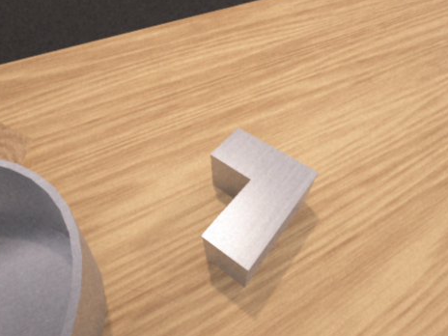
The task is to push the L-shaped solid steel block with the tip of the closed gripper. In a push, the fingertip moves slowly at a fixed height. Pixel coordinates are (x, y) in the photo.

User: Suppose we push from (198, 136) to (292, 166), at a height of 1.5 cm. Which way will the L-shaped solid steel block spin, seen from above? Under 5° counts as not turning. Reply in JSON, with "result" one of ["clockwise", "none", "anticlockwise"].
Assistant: {"result": "clockwise"}
